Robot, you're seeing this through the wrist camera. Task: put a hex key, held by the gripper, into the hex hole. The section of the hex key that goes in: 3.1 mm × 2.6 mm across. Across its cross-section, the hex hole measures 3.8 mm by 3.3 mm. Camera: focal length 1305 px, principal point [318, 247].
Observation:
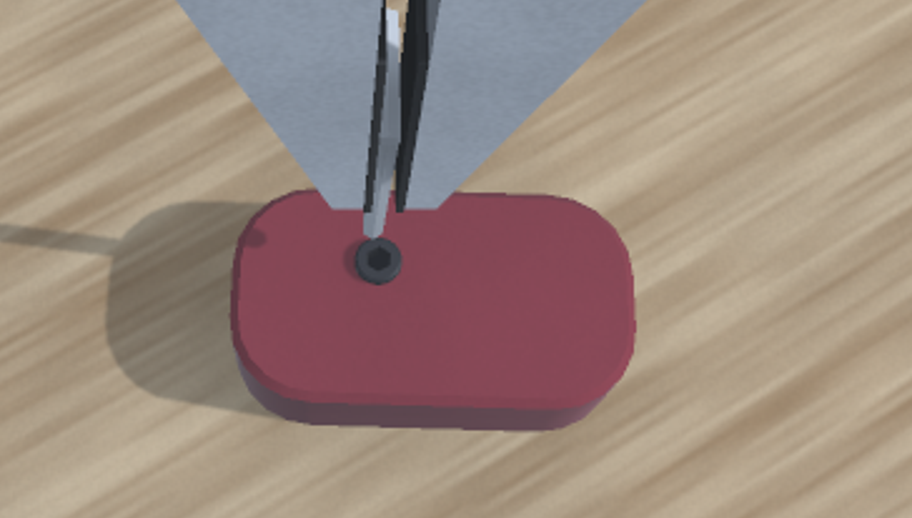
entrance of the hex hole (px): [378, 258]
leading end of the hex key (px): [372, 228]
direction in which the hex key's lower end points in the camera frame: [0.00, 0.27, 0.96]
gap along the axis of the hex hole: 10.4 mm
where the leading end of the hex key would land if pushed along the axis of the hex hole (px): [369, 254]

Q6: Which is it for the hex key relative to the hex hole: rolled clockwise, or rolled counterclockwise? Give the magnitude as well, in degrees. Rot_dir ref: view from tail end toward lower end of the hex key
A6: Hard to tell from this view: somewhere between 12° clockwise and 17° counterclockwise. A closer look or another angle would help.

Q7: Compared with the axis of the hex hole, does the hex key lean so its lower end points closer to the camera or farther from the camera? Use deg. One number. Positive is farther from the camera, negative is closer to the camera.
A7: +4

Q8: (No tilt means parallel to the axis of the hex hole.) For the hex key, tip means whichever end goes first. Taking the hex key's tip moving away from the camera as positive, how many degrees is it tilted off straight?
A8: 4°

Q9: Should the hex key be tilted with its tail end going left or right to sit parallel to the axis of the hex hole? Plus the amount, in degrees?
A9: left, 1°

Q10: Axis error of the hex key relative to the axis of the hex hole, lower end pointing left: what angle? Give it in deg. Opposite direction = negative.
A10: +1
